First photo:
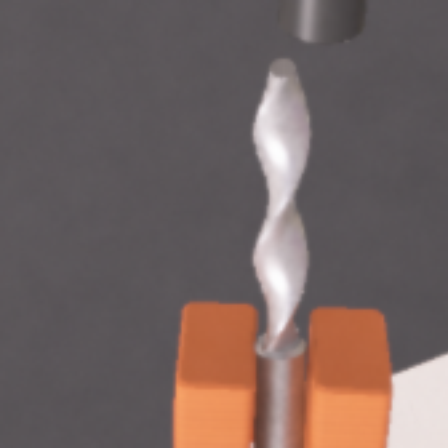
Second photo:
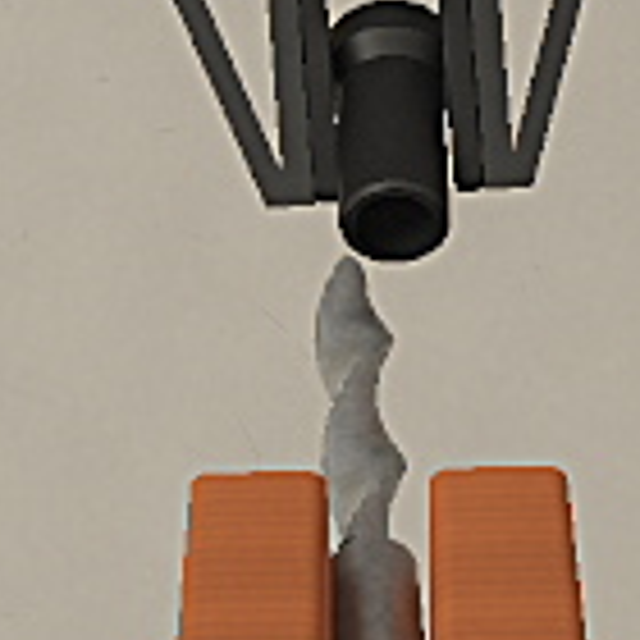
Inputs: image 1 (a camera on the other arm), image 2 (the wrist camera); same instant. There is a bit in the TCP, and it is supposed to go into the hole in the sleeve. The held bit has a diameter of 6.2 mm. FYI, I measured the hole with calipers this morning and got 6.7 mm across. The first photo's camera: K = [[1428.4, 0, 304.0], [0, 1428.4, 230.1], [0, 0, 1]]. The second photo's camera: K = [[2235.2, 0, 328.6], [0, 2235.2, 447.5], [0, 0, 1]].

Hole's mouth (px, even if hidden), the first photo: x=320, y=24
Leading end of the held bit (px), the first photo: x=282, y=68
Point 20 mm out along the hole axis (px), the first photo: x=308, y=181
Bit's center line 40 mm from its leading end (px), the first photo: x=279, y=383
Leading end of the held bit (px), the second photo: x=350, y=286
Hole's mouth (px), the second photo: x=394, y=226
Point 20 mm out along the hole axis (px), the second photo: x=399, y=406
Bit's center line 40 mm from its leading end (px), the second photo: x=376, y=623
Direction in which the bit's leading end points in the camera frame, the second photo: [-0.04, -0.61, 0.79]
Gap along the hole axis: 6 mm
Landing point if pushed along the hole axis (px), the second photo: x=349, y=235
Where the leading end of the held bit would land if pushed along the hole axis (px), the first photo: x=285, y=18
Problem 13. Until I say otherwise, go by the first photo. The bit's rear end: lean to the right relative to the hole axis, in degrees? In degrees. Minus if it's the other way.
3
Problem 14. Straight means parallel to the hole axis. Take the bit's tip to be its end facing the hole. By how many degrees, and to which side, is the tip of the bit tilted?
3° to the left
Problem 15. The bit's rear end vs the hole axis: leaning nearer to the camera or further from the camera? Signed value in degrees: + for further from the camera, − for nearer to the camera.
-10
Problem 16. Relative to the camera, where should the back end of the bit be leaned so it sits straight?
Away from the camera
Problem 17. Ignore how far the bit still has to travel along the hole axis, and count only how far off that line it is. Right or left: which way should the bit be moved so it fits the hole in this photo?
right
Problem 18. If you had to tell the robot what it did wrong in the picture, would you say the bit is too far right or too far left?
I'd say it's too far left.
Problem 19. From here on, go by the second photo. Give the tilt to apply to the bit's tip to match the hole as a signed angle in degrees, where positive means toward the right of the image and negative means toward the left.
+2°
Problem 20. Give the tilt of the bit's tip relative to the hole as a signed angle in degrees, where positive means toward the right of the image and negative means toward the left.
-2°
